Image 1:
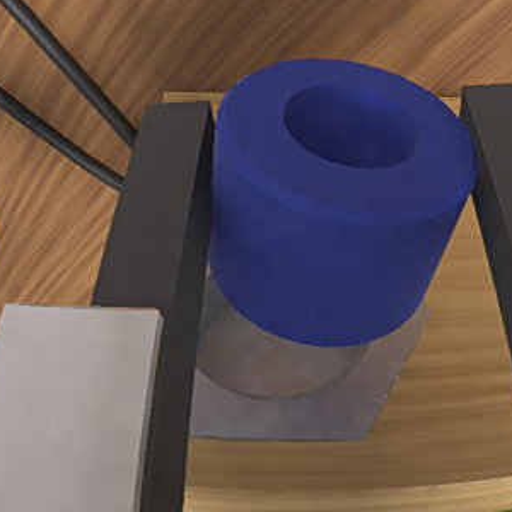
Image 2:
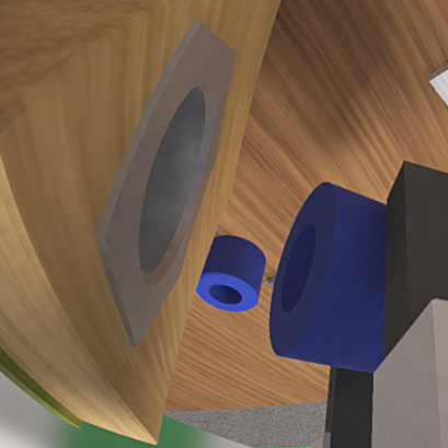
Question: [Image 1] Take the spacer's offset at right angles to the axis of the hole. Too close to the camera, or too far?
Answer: Too close.
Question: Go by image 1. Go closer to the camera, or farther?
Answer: Farther.
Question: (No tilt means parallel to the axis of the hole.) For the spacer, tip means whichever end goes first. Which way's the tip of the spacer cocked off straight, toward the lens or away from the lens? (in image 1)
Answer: Toward
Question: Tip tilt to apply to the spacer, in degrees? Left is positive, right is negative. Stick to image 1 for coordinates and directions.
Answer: -8°
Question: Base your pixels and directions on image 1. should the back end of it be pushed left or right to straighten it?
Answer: left
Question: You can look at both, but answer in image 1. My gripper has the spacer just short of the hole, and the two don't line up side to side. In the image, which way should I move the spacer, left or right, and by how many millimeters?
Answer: Left, 8.8 mm
